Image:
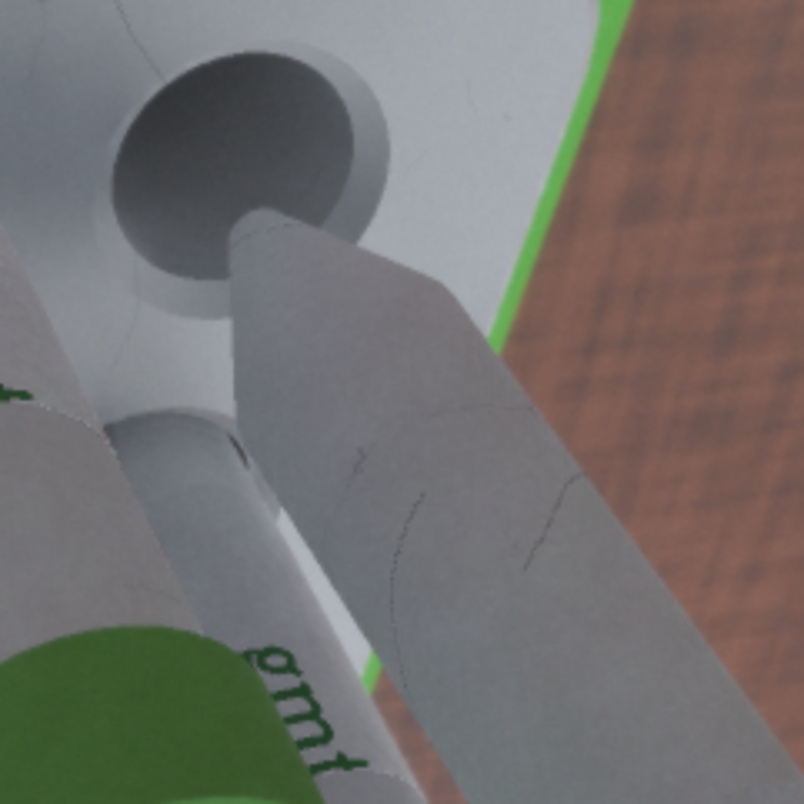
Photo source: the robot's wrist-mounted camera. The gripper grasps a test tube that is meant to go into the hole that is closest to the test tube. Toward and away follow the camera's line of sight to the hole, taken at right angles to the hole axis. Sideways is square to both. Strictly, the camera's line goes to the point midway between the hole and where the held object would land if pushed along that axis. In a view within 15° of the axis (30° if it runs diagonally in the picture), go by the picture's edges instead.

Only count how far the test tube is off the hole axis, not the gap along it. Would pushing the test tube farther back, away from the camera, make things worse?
Yes
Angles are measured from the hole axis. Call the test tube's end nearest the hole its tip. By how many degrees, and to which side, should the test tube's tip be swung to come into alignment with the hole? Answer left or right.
2 degrees, right
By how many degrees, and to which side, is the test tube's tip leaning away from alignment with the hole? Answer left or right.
2 degrees, left
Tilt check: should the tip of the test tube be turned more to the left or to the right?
right
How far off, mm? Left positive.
1 mm
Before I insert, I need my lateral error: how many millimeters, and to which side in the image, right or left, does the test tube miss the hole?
1 mm, left
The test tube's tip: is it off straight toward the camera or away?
Toward, by 6°.
